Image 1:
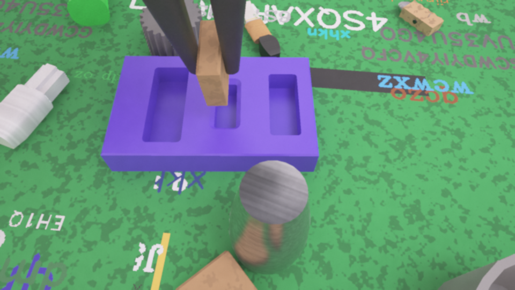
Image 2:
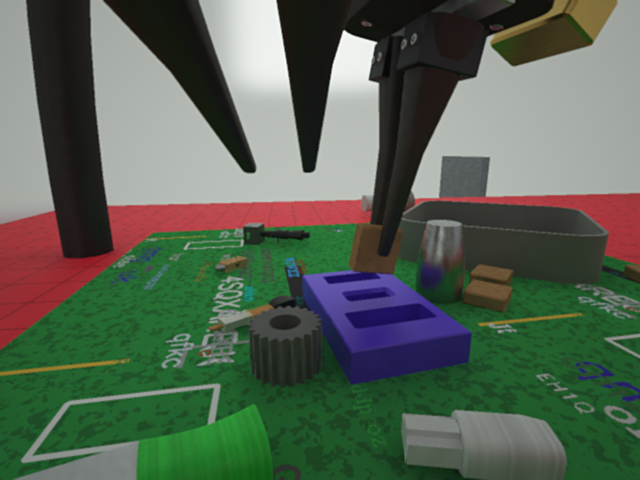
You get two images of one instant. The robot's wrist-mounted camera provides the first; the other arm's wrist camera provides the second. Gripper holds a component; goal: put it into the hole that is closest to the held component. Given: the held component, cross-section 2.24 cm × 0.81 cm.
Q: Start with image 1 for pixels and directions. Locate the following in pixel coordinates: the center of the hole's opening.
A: (225,102)
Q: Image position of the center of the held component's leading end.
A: (218,81)
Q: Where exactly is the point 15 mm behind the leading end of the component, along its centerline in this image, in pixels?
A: (213,60)
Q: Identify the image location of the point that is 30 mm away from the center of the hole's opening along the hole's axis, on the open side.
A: (221,51)
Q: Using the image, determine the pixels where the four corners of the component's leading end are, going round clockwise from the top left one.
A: (211,59), (228,59), (226,105), (208,105)
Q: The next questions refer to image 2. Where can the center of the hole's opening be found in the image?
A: (368,293)
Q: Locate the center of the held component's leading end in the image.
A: (370,271)
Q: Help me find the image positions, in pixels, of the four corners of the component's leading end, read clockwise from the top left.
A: (349,267), (386,269), (392,274), (353,272)
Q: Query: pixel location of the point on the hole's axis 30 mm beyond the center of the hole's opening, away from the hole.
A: (370,238)
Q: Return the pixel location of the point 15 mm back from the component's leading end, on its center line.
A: (376,243)
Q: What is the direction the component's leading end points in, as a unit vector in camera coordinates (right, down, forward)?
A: [-0.16, 0.95, 0.26]
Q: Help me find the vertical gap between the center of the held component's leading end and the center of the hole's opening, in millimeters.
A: 13
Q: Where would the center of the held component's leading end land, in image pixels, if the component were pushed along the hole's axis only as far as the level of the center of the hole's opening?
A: (370,295)
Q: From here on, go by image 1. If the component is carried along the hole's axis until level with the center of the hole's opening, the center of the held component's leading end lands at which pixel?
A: (221,102)
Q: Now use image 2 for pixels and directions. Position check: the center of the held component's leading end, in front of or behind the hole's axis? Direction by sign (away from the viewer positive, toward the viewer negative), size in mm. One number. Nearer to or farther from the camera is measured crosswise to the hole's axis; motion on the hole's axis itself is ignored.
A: -2
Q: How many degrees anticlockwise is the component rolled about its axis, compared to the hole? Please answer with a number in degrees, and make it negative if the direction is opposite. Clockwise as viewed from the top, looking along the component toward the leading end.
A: -1
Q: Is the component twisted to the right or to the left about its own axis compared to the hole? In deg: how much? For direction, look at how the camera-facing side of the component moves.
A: 1° left
